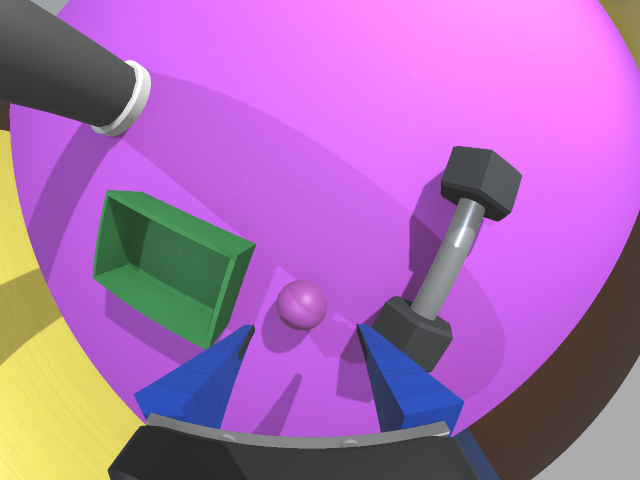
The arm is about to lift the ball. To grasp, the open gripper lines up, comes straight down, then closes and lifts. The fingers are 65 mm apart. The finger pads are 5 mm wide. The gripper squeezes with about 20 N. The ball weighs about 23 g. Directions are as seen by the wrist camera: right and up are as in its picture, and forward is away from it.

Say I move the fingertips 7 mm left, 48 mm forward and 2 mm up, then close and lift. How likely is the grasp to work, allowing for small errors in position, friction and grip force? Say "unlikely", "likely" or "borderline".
likely

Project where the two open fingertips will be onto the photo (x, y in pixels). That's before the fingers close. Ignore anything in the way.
(261, 305) and (340, 304)

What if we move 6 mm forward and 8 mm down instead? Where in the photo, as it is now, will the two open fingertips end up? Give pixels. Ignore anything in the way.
(257, 336) and (354, 335)

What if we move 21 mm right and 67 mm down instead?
(290, 410) and (379, 406)

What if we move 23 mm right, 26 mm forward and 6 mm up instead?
(294, 309) and (382, 306)

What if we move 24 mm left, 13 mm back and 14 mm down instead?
(215, 351) and (318, 356)

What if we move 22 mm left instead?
(223, 325) and (321, 327)

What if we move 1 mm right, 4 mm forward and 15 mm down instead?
(258, 346) and (356, 345)

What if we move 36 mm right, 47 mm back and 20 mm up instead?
(306, 323) and (446, 313)

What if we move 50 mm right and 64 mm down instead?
(331, 408) and (417, 399)
